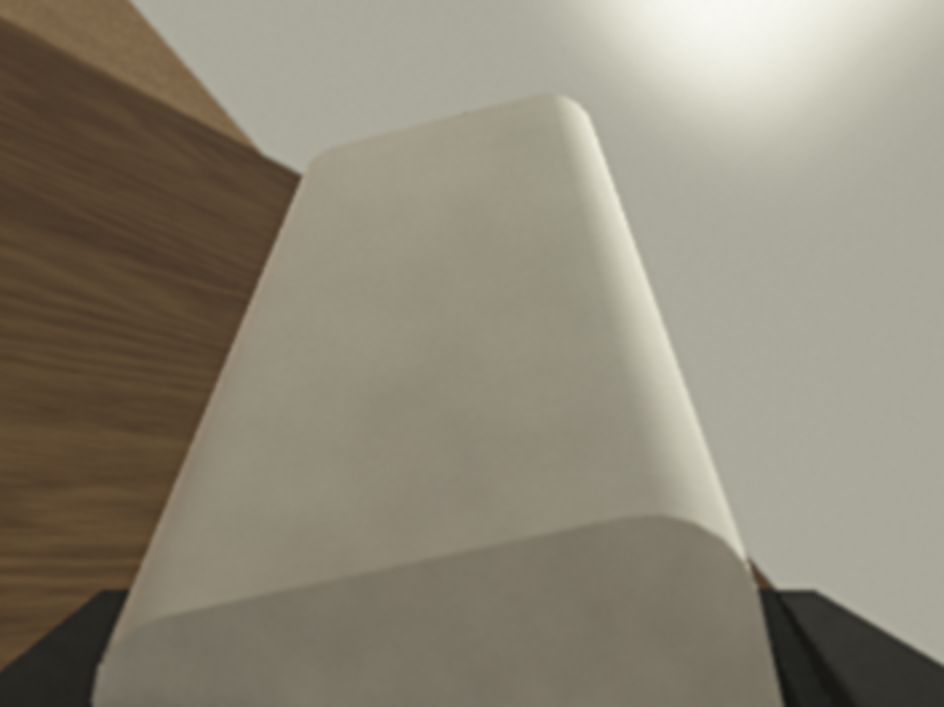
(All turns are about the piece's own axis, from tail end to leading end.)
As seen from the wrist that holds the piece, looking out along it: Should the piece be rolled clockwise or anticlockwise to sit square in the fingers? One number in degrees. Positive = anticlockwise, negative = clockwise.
-15

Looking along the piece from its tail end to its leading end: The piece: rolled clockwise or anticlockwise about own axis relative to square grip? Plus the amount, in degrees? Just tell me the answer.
Anticlockwise, 15°

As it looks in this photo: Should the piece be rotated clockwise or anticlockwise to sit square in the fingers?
Clockwise
